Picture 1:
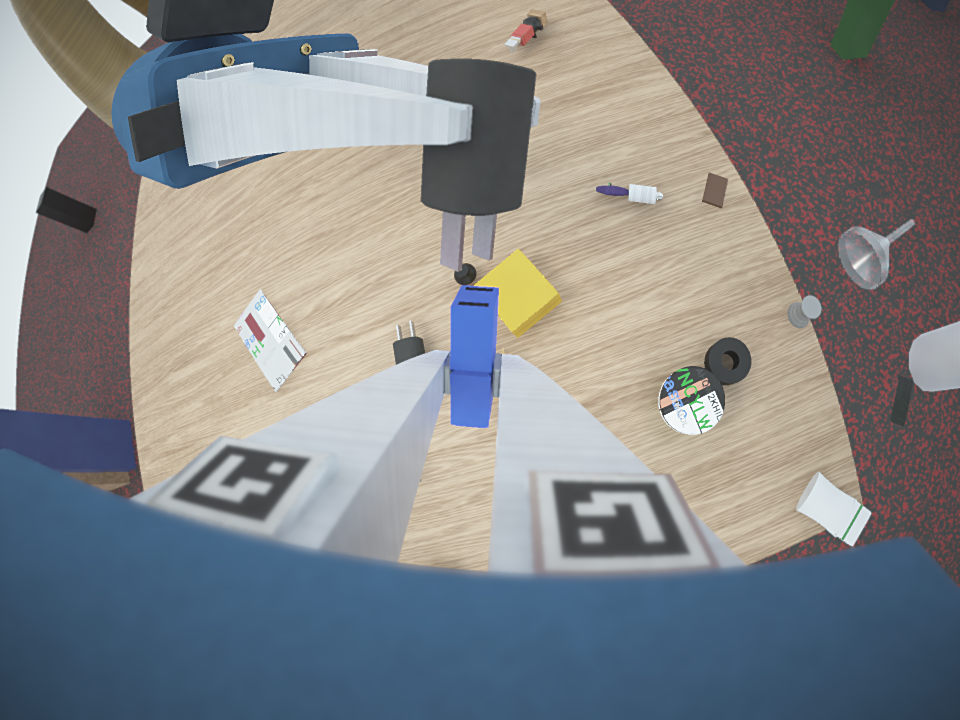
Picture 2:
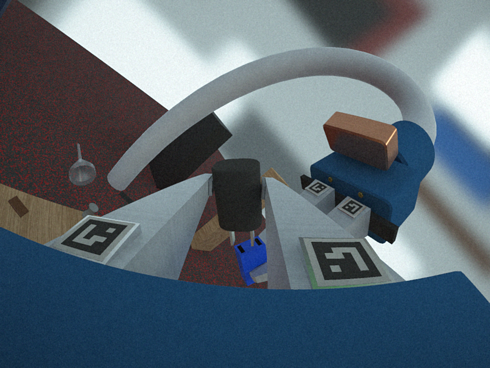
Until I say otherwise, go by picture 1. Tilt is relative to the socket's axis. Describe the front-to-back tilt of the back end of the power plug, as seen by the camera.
Leaning toward the camera
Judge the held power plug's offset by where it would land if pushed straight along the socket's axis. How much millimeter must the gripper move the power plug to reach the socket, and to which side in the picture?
3 mm to the right
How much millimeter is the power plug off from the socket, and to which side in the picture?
3 mm to the left
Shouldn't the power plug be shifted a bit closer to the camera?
Yes
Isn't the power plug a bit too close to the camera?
No
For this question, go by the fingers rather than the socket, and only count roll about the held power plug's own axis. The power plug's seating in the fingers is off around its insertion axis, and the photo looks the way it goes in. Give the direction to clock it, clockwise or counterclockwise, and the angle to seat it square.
counterclockwise, 5°
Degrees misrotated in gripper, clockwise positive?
+5°
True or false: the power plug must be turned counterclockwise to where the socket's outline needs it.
True
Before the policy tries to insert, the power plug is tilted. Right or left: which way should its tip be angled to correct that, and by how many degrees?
Right, 3 degrees
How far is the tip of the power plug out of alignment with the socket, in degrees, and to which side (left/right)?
3 degrees, left
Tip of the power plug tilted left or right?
Left
